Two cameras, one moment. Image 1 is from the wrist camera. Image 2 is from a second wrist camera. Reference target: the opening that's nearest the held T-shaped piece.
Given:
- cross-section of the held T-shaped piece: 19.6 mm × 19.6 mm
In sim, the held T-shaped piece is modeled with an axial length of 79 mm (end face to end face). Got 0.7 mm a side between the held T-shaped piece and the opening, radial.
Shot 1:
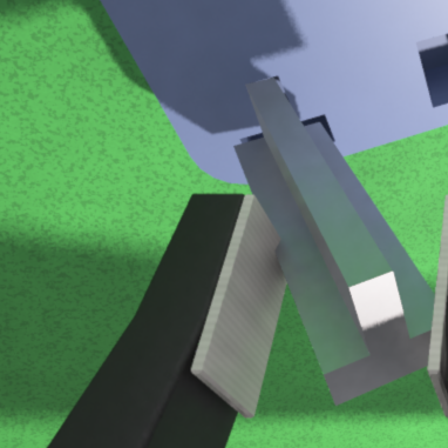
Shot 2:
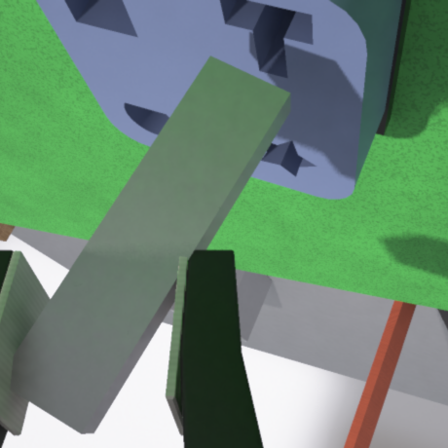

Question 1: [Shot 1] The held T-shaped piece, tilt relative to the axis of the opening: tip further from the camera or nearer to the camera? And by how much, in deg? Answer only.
further, 5°
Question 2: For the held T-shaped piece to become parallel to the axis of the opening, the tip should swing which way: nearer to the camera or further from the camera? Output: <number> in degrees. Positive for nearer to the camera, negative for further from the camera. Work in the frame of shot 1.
+5
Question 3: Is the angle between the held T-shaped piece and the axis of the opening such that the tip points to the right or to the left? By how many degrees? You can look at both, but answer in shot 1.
left, 7°
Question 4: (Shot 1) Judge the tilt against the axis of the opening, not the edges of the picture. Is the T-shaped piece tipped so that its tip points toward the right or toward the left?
Its tip points toward the left.
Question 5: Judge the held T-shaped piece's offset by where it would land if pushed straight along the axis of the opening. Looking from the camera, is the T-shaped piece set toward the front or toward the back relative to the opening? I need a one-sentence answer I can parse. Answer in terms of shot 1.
It is set toward the front.
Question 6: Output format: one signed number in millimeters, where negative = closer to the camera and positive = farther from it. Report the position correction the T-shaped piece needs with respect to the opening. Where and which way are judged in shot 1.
5.4
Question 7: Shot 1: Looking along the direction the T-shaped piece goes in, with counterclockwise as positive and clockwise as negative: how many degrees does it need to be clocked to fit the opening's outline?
5°
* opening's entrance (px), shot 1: (279, 118)
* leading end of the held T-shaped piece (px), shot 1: (273, 121)
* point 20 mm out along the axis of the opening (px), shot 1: (287, 160)
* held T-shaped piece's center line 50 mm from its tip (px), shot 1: (332, 230)
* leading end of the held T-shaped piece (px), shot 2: (253, 100)
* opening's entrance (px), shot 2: (269, 42)
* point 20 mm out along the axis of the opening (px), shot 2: (234, 114)
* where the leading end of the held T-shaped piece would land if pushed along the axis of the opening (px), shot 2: (272, 60)
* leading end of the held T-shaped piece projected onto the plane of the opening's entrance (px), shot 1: (269, 98)
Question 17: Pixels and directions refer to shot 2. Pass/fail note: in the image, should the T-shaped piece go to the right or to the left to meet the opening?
To the left
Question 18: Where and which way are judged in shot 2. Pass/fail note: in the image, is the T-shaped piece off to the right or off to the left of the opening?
Off to the right
